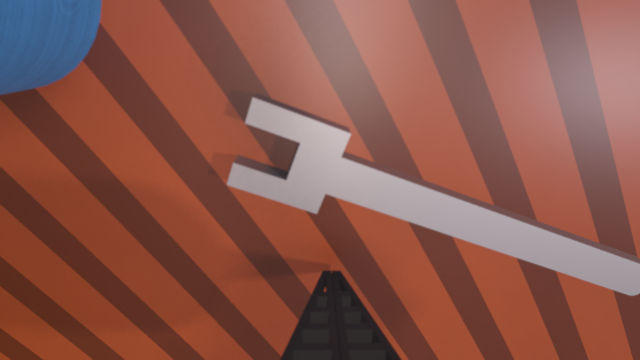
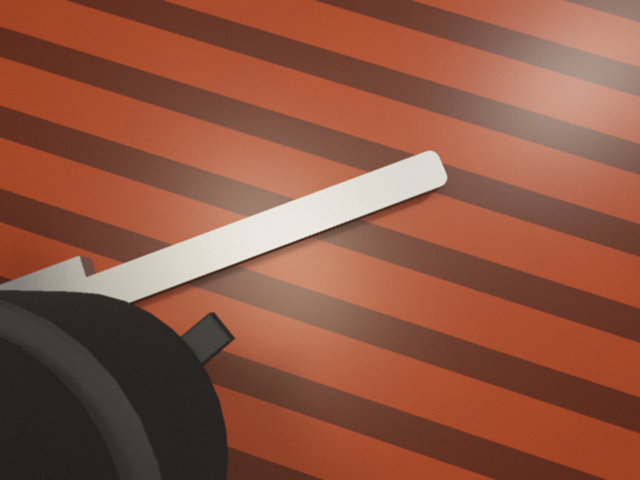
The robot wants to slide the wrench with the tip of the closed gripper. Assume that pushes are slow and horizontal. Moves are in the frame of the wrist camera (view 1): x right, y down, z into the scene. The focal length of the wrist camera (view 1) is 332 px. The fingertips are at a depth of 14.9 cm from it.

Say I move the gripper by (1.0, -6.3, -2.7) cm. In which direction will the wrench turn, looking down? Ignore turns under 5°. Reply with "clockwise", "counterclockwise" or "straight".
clockwise

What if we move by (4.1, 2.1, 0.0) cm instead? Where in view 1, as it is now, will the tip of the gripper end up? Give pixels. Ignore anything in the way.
(423, 320)
